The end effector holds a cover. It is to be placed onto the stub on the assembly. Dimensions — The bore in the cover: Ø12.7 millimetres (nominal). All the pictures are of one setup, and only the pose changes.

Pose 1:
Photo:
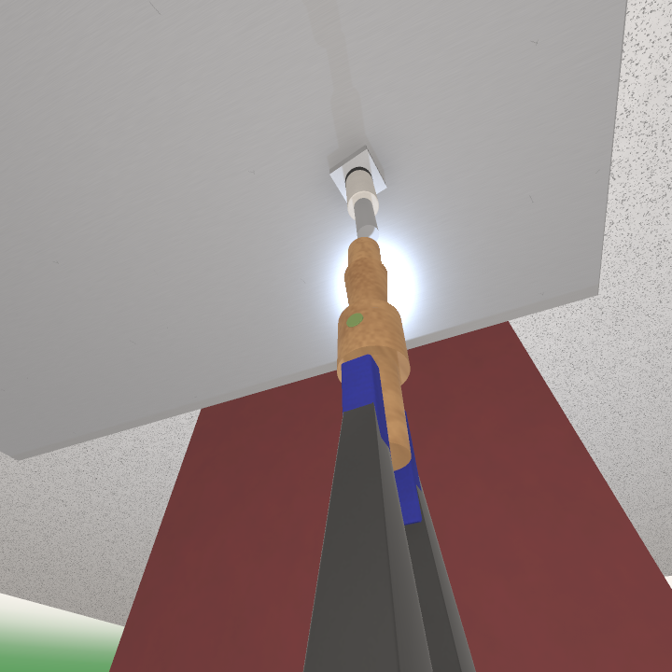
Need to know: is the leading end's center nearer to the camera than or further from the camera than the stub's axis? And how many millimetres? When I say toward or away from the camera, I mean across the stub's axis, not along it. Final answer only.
2.8 mm further
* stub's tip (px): (368, 235)
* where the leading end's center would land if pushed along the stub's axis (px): (362, 241)

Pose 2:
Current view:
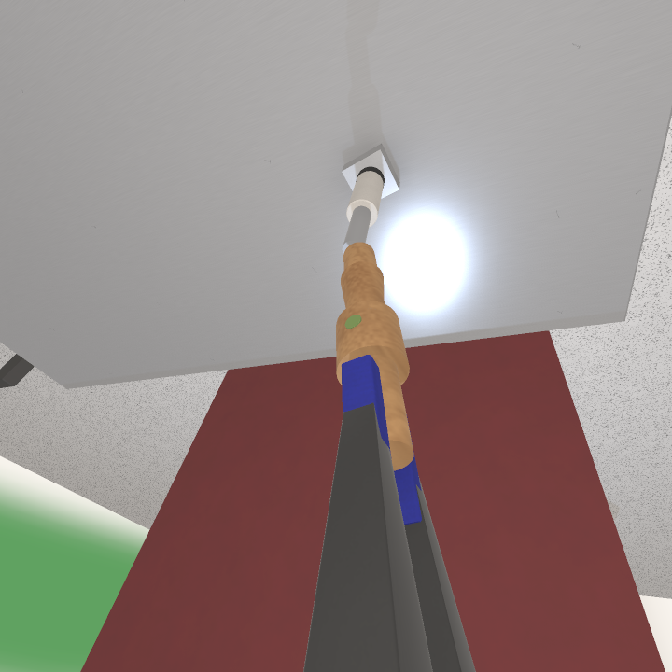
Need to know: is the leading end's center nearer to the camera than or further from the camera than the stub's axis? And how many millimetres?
2.3 mm nearer
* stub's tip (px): (352, 250)
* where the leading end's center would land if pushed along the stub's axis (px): (360, 248)

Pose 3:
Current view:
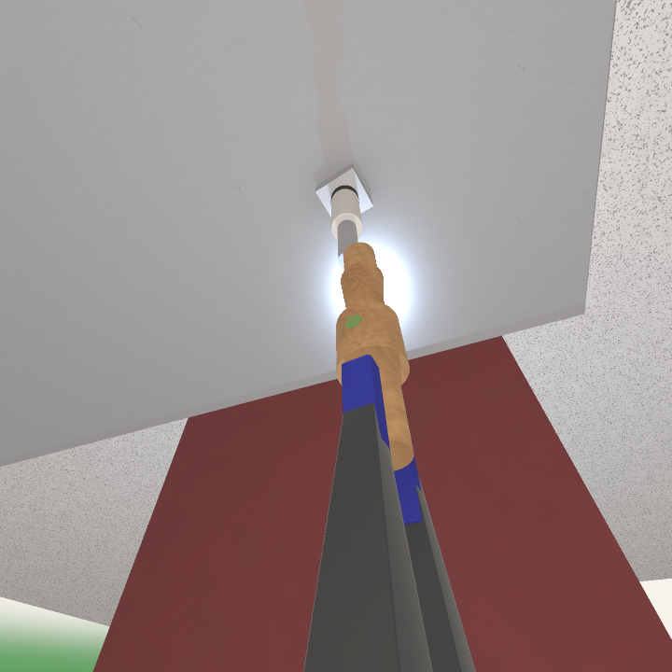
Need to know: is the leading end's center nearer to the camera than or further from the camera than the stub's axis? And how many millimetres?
2.2 mm nearer
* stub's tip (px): (349, 260)
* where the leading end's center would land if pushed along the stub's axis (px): (359, 256)

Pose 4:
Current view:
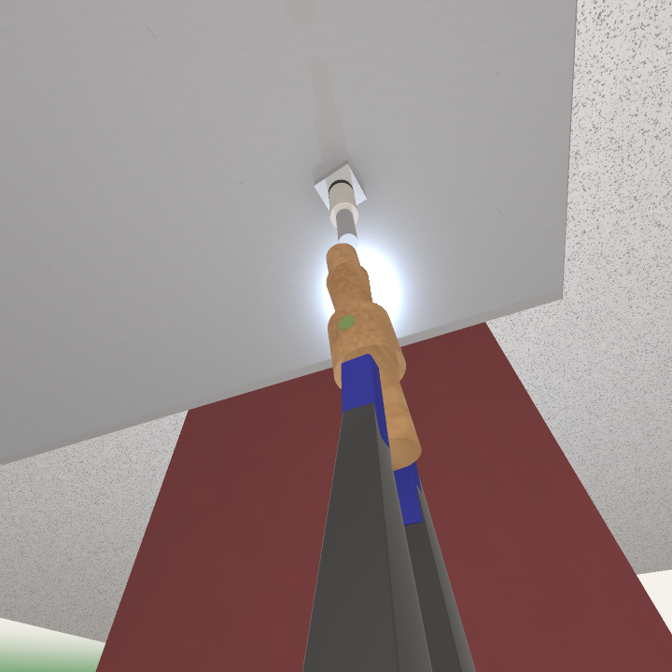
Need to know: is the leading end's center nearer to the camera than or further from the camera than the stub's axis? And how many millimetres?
5.9 mm nearer
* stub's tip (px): (348, 242)
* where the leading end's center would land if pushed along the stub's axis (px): (339, 234)

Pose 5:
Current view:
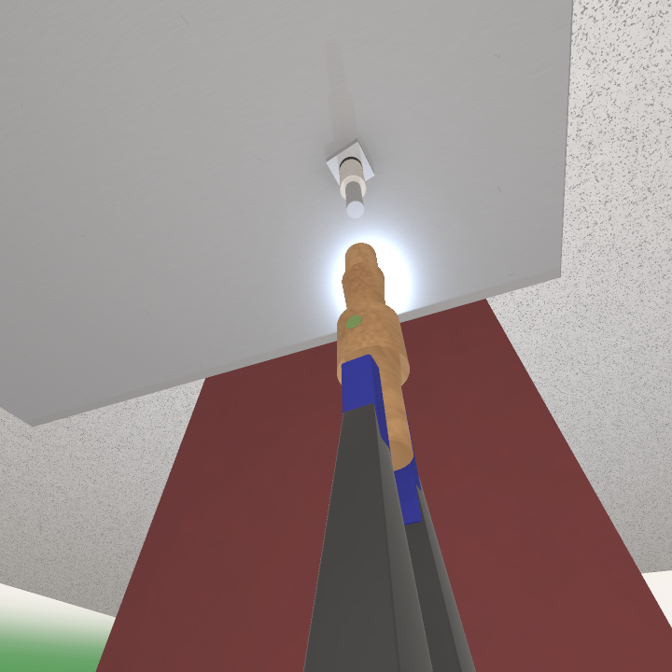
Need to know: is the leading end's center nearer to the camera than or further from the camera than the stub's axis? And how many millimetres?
0.0 mm
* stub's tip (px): (355, 209)
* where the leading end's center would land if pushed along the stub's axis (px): (355, 209)

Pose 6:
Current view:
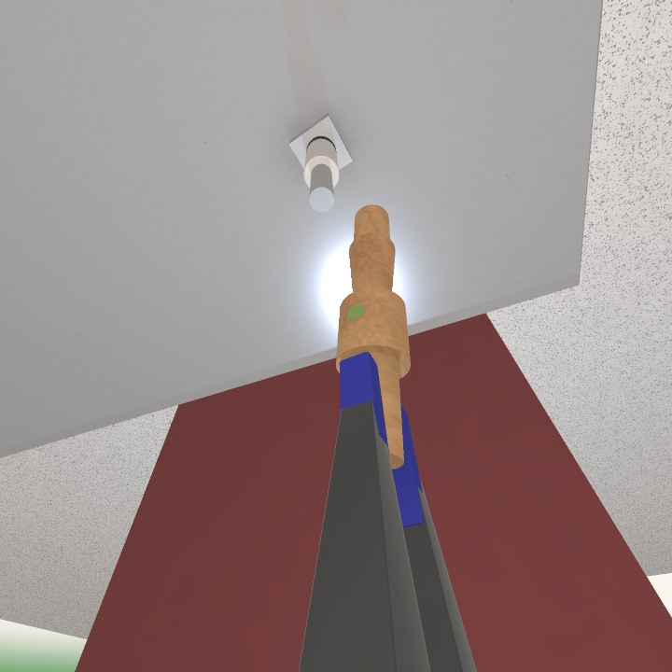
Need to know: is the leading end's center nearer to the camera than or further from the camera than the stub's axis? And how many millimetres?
12.8 mm further
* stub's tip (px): (321, 200)
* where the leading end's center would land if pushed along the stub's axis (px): (371, 217)

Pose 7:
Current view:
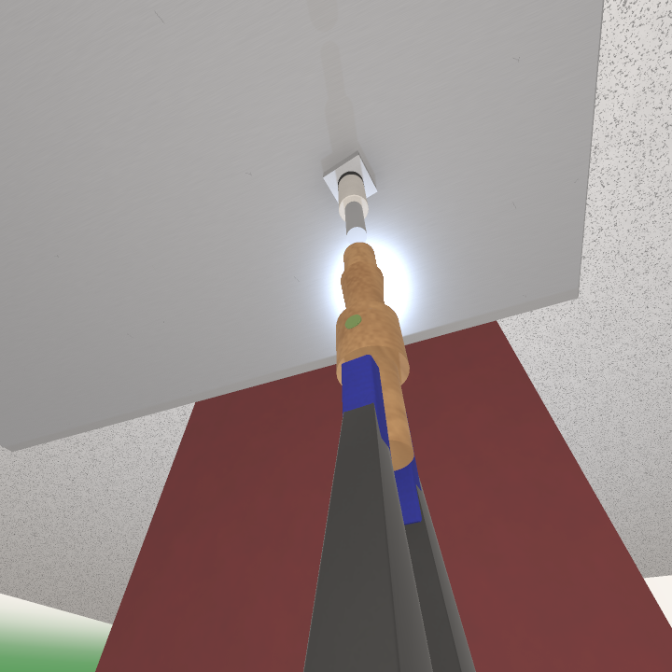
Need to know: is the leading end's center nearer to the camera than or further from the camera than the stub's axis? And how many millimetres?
0.0 mm
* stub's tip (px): (356, 236)
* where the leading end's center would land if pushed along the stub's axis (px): (356, 236)

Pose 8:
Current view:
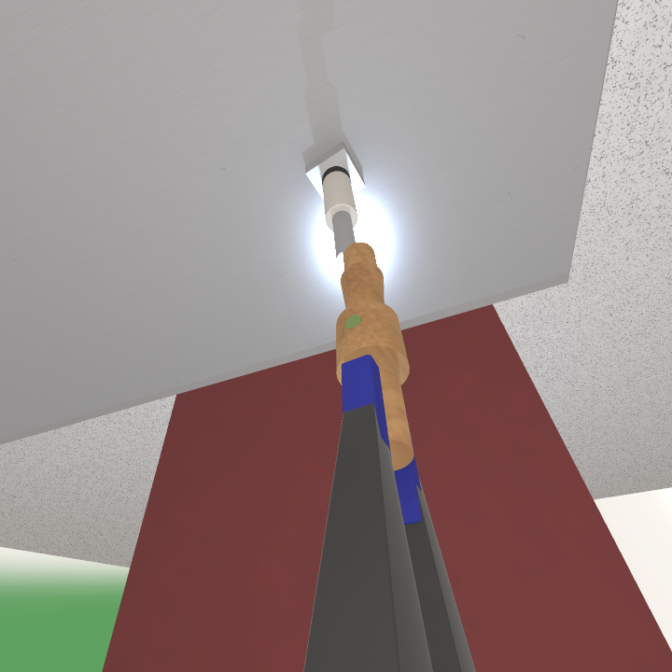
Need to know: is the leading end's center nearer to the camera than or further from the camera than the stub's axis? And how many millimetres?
1.8 mm nearer
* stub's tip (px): (347, 259)
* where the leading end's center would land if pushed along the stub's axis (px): (358, 254)
